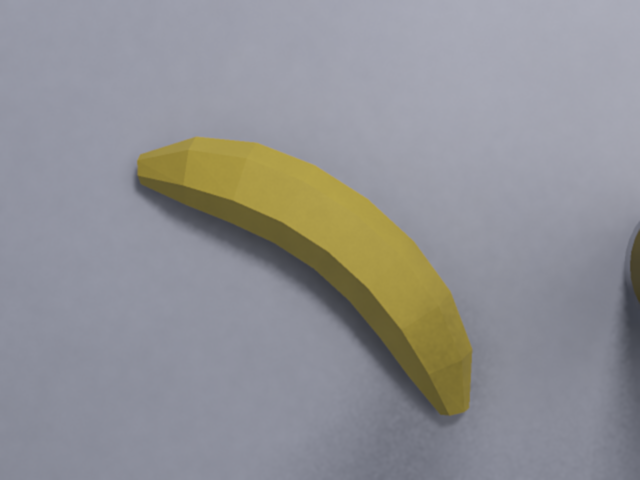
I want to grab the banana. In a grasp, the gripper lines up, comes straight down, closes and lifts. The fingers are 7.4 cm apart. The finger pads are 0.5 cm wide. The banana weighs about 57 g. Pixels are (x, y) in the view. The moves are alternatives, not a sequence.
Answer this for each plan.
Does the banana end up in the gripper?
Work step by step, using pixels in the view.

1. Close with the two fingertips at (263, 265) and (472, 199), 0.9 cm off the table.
Way in: clear.
The fingers overlap it by 1.6 cm from their tips.
Width at the pads: 3.5 cm
Once gripped, the pads press on it about 15° from head-on.
Weight: about 57 g
Center of mass: (330, 247), 0.4 cm horizontally from the middle of where it's gripped
The pads can hold that.
Answer: Yes

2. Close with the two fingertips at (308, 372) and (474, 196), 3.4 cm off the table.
Way in: clear.
Between the pads: nothing. They close 0.8 cm short of it.
Answer: No
